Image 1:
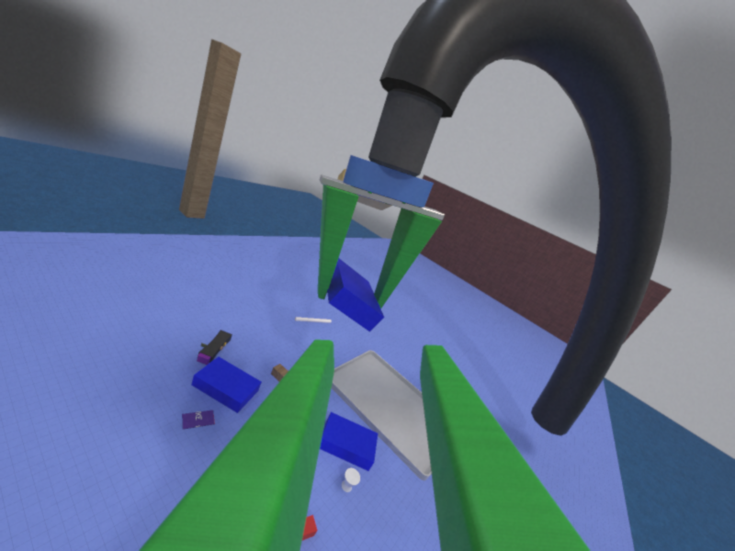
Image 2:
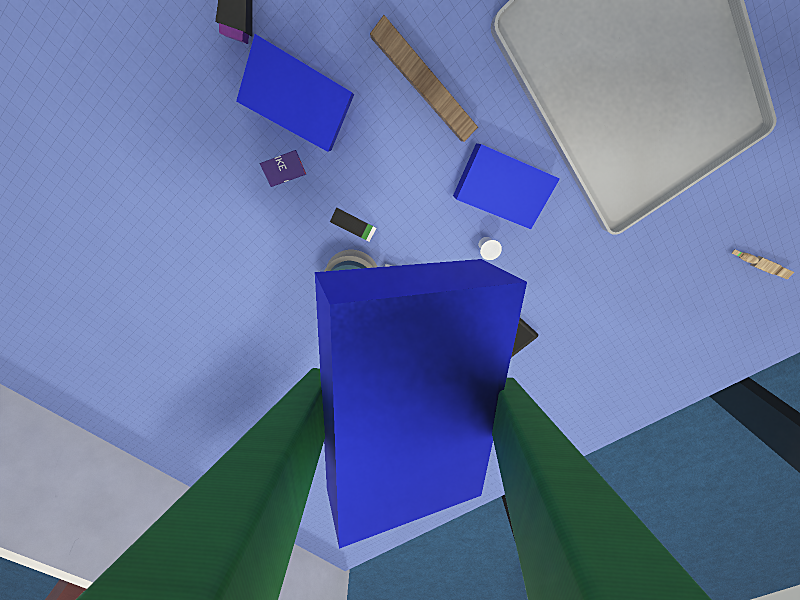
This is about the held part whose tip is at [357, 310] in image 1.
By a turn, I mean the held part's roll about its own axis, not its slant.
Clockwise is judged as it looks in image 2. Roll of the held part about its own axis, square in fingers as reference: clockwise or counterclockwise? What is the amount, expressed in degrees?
Counterclockwise, 25 degrees
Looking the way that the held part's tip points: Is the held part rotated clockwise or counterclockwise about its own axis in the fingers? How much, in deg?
Counterclockwise, 25 degrees
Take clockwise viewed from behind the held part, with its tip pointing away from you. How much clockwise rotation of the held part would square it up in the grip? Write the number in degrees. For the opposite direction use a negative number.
+25
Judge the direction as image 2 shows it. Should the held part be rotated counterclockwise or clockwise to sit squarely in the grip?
Clockwise
